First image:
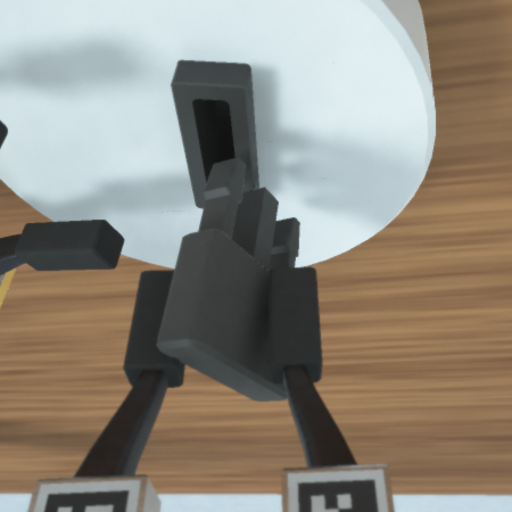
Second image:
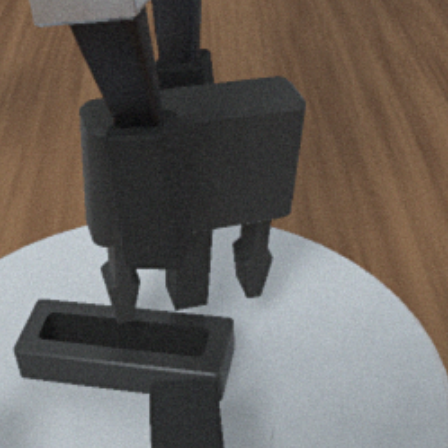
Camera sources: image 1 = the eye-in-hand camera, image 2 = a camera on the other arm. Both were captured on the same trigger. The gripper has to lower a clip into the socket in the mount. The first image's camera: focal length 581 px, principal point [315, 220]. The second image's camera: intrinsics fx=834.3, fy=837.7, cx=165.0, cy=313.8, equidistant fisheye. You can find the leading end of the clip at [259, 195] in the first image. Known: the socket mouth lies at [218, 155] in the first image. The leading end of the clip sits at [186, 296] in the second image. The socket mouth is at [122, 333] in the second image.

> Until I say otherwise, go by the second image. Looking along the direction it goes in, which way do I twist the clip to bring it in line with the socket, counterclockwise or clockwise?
Twist it 28° clockwise.

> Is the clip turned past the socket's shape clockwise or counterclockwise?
counterclockwise

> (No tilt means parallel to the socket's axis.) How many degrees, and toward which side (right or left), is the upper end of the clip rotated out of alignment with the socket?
5° to the right

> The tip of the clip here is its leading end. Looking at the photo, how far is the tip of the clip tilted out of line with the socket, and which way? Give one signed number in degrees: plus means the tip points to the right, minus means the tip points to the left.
-5°

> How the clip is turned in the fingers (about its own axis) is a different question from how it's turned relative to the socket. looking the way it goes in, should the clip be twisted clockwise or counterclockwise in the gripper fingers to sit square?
clockwise

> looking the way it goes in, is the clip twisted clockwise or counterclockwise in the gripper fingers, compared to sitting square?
counterclockwise

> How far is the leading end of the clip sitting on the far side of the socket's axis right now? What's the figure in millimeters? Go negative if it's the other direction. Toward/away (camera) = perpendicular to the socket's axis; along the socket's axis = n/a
5.4

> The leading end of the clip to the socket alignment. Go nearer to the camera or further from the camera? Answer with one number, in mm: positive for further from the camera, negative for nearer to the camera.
-5.4

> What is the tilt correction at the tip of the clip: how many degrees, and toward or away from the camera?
4° toward the camera

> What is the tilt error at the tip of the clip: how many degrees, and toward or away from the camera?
4° away from the camera
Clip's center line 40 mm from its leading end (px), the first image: [231, 360]
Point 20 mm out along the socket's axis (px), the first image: [203, 226]
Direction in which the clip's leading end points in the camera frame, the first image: [0.09, -0.84, 0.53]
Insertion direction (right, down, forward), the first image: [0.04, -0.79, 0.61]
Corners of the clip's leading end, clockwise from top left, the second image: [108, 297], [250, 271], [262, 296], [117, 323]
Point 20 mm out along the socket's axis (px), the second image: [109, 249]
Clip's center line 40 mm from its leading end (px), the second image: [193, 117]
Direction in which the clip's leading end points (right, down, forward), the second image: [-0.01, 0.69, 0.73]
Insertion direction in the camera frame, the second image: [0.08, 0.73, 0.68]
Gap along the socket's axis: 2.5 mm
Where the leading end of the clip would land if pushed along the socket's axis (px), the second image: [186, 306]
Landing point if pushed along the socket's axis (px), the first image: [260, 187]

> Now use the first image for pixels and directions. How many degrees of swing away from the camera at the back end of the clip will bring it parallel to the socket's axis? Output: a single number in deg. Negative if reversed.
-6

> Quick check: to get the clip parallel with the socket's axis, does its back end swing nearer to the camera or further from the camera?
Nearer
